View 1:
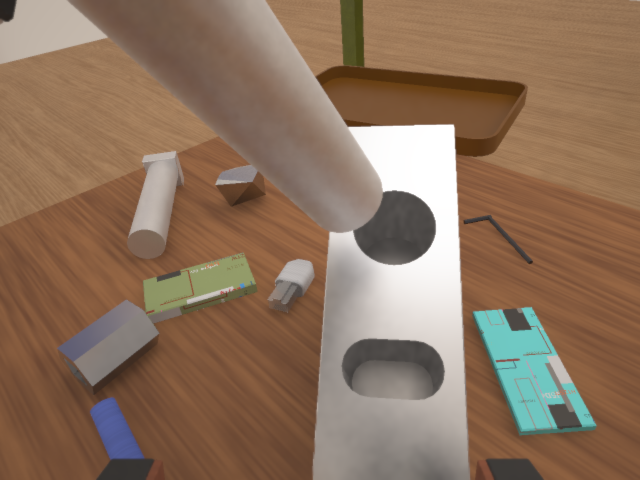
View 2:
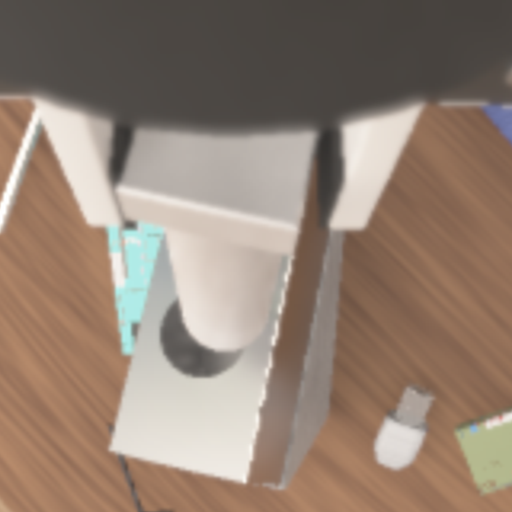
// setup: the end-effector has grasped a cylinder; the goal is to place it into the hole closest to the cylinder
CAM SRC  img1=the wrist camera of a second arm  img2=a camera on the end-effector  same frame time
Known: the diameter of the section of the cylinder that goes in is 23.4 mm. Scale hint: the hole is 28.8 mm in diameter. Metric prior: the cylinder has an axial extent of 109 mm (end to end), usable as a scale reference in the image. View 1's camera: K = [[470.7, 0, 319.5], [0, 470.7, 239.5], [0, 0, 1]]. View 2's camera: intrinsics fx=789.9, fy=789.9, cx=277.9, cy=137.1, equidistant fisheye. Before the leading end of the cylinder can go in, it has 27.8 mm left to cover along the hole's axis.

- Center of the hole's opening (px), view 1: [394, 226]
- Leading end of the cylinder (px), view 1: [344, 196]
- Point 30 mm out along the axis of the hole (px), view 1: [395, 183]
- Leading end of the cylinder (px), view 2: [225, 309]
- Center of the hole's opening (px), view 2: [203, 332]
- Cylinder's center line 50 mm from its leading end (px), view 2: [225, 253]
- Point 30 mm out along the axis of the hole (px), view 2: [170, 309]
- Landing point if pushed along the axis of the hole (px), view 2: [250, 330]
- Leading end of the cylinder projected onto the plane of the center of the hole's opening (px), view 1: [351, 233]
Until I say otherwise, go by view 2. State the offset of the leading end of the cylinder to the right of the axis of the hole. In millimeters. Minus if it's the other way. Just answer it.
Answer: 15
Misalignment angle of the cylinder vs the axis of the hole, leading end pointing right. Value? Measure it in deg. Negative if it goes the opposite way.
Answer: -16
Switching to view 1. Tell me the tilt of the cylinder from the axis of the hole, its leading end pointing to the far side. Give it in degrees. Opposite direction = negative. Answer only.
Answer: 1
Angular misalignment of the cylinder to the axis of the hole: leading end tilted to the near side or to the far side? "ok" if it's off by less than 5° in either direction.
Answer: ok
